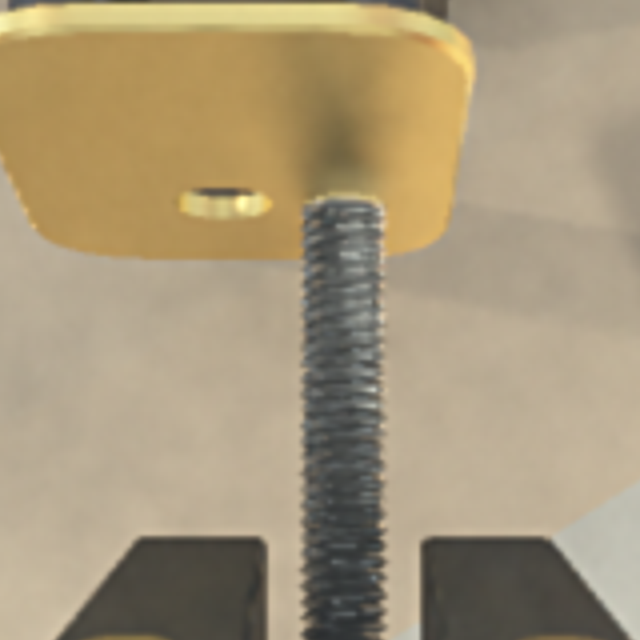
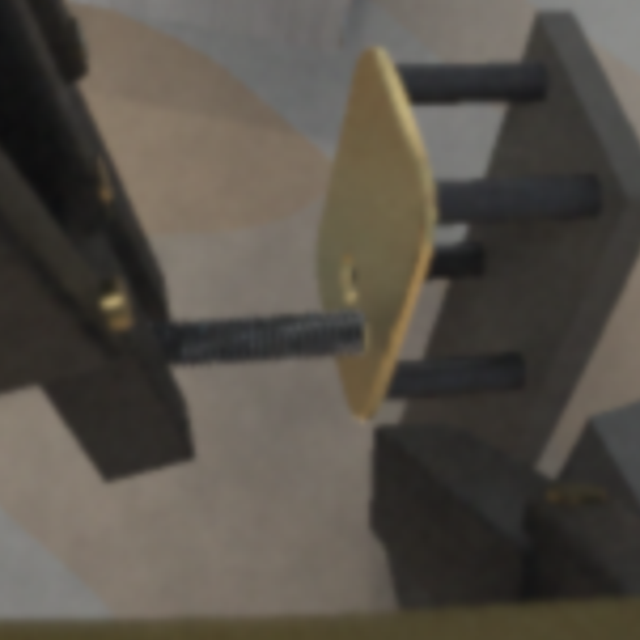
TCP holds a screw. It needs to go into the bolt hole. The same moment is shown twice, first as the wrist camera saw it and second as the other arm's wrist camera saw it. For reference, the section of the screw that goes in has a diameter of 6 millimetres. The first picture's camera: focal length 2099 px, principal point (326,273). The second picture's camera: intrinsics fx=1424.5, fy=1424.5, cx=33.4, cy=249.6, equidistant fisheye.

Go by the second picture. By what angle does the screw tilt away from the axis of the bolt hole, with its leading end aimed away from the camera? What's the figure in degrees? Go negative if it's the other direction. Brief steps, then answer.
If it were straight, the screw would be seen about 74° from end-on
It's seen about 74° from end-on
Its tail end leans 74 - 74 = 0°
Answer: 0
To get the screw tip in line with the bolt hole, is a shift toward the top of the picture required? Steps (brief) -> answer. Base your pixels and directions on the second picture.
Leading end at (361,332), bolt hole at (348,279)
Gap along the axis ≈ 0.1 mm
Pushed straight in, it lands at (362,332)
Its miss has a component of 53.8 px toward the bottom of the picture
Scale that way ≈ 8.07 px/mm
Offset = 53.8 / 8.07 = 6.7 mm
Answer: Yes
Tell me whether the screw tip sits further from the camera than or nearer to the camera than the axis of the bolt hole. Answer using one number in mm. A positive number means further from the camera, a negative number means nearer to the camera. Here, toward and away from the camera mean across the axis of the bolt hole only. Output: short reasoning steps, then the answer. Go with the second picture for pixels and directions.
The second picture: leading end at (361,332), bolt hole at (348,279)
The first picture: leading end at (343,206), bolt hole at (222,203)
Let g be the gap along the axis, d the offset away from the second picture's camera, and s the offset downward in the second picture
s ≈ 6.7 mm
In the second picture it looks -1.3 mm out along the axis: 0.96 g + 0.27 d - 0.01 s = -1.3
In the first picture it looks 8.3 mm across the axis (right is positive): -0.57 d + 0.82 s = 8.3
Solving: g = 0.1 mm, d = -4.9 mm
Answer: -4.9
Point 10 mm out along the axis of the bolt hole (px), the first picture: (220,343)
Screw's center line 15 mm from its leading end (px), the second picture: (242,340)
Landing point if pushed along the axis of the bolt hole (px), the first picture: (343,204)
